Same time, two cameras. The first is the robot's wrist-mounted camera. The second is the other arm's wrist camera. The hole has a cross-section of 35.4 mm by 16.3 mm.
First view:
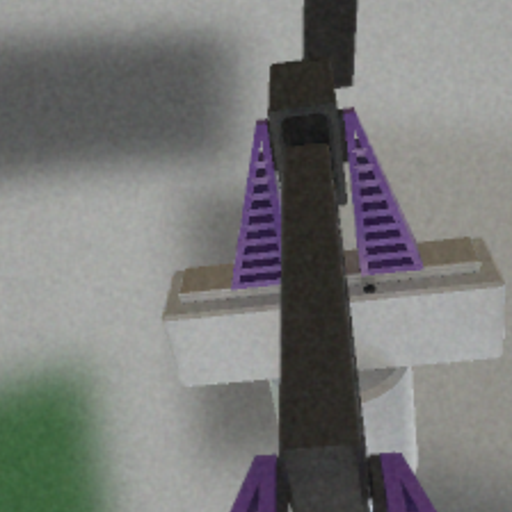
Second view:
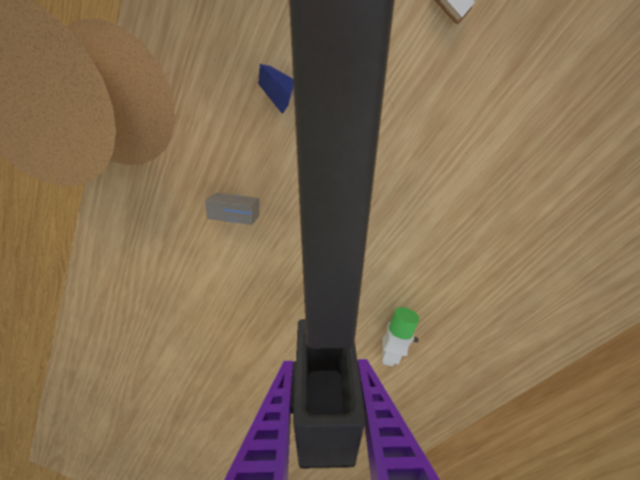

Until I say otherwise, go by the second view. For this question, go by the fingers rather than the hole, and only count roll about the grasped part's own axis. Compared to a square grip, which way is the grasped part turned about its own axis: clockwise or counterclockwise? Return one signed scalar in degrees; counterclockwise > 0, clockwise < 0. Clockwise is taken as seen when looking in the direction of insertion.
6
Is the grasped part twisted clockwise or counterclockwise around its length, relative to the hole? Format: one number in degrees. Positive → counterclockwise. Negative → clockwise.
0
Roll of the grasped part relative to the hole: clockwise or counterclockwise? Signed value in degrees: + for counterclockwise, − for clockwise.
0
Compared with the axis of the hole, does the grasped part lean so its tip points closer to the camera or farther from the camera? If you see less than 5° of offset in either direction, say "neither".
neither
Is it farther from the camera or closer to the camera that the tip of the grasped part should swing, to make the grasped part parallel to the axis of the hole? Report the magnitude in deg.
0°
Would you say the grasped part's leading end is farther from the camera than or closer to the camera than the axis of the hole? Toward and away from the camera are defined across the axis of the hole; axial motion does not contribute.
farther
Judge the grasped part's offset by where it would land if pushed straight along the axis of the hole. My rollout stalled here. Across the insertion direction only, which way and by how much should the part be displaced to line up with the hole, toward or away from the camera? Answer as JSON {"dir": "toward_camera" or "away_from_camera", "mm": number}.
{"dir": "toward_camera", "mm": 5}
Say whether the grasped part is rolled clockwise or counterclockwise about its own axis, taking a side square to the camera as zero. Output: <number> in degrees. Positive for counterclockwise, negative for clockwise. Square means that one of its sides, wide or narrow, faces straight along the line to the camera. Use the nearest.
4
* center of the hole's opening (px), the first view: (309, 160)
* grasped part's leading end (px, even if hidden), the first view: (311, 188)
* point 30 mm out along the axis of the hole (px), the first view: (312, 207)
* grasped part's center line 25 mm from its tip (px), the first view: (313, 235)
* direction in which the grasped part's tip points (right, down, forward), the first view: [0.02, -0.57, 0.82]
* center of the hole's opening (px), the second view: (326, 363)
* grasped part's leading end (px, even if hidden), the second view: (328, 306)
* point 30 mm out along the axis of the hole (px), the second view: (328, 313)
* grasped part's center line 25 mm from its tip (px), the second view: (329, 249)
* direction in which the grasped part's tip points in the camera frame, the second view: [0.00, 0.80, 0.60]
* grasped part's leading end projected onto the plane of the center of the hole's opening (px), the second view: (327, 351)
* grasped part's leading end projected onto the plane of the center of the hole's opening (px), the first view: (308, 147)
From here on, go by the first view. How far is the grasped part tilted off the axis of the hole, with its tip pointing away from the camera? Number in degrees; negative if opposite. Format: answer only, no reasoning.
0
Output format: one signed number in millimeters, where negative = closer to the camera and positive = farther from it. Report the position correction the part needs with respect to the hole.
5
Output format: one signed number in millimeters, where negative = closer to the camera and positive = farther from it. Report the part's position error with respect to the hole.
-5
